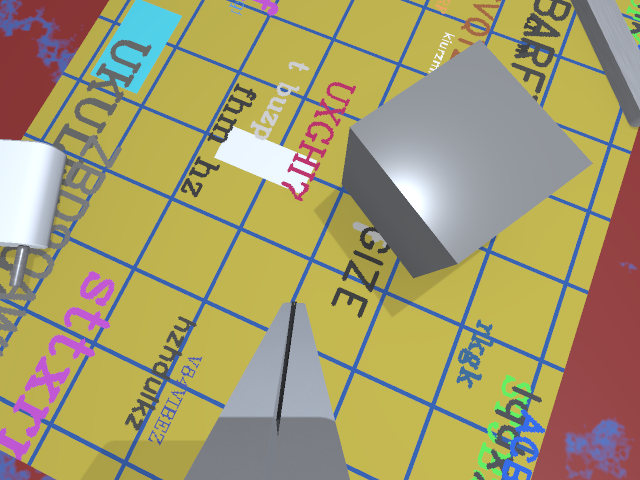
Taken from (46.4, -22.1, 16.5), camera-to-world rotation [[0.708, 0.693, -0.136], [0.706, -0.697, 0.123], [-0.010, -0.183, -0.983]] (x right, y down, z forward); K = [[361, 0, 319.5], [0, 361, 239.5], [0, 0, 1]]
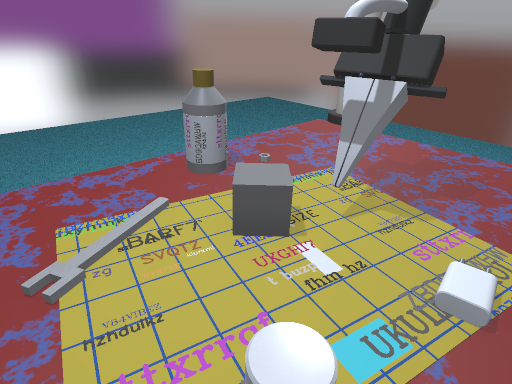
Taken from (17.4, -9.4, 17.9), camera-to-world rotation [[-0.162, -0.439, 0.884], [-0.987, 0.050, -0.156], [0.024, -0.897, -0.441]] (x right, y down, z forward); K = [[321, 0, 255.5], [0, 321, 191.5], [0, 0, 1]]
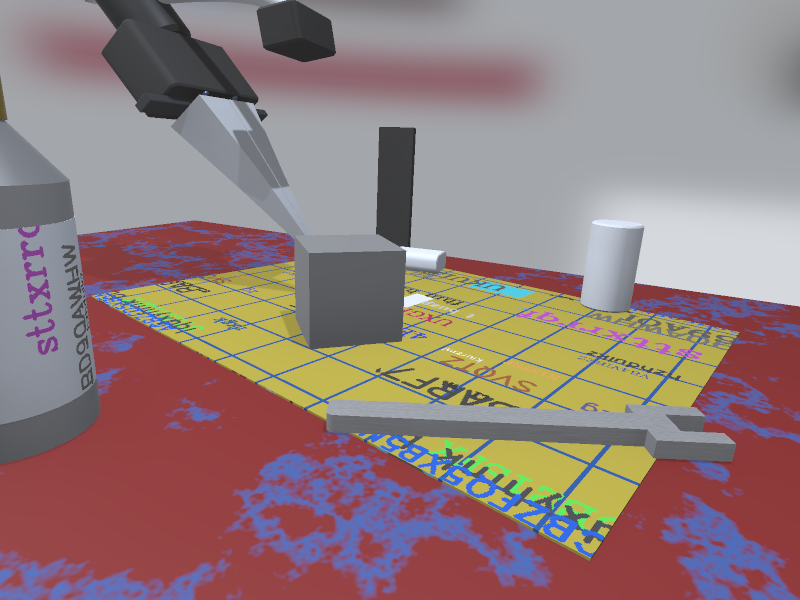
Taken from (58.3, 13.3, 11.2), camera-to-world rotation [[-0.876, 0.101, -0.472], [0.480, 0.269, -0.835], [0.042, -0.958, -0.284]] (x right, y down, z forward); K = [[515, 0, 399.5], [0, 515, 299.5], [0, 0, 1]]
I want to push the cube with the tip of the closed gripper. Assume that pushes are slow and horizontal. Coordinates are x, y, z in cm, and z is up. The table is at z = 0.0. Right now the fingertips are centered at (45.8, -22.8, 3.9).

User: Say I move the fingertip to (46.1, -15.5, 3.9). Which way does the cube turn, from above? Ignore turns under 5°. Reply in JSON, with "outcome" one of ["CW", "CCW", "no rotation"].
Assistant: {"outcome": "no rotation"}
